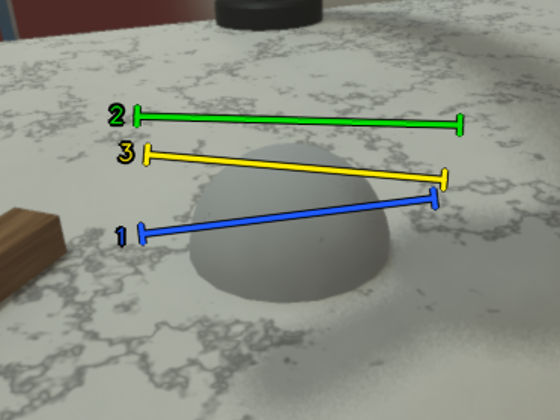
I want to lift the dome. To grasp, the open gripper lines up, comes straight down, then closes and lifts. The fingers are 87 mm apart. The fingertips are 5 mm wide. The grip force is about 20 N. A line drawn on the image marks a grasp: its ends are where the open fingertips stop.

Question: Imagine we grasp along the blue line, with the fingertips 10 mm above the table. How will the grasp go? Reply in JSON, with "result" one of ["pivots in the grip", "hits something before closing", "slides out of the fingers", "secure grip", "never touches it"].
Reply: {"result": "secure grip"}
